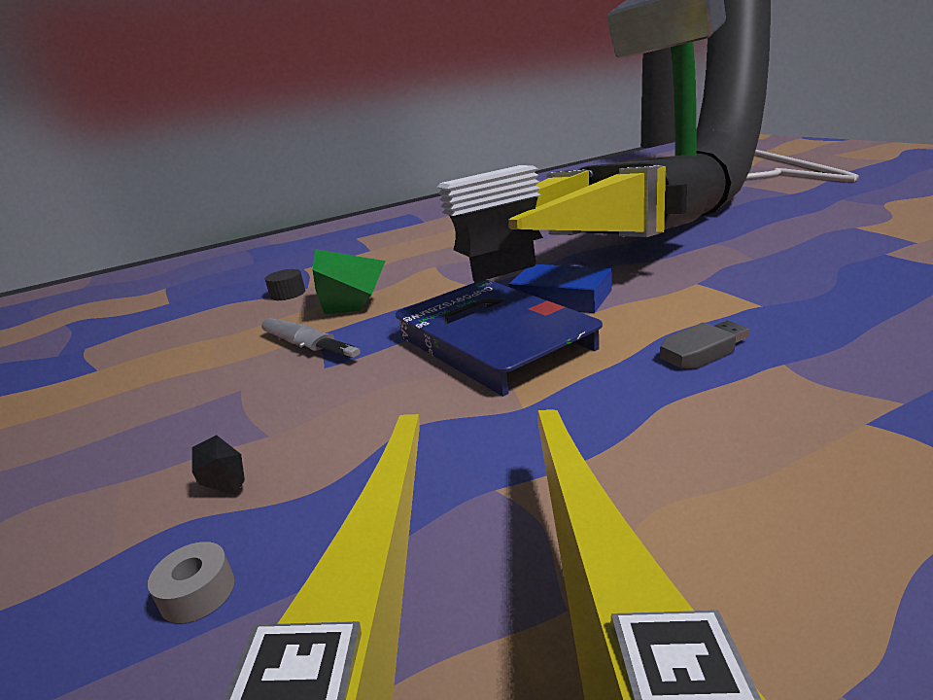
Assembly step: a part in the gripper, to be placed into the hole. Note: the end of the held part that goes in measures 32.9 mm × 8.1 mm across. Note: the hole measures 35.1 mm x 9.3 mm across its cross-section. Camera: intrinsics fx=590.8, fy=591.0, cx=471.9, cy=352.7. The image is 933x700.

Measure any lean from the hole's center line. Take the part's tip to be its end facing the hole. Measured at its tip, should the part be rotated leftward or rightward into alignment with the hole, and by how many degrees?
Leftward, 3.0°
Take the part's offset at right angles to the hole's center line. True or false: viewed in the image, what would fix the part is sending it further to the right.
False
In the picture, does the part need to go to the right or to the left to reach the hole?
It needs to go to the left.
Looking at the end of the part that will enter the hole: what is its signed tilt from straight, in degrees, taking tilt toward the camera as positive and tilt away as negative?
4.3°
